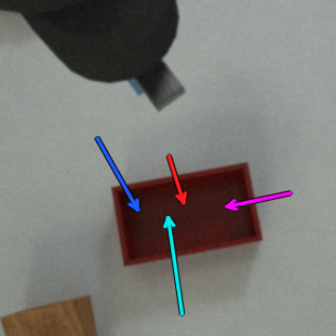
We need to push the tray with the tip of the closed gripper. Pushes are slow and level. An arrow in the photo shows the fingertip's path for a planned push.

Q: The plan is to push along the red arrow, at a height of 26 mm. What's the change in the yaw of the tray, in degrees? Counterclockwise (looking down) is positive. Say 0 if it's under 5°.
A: 0
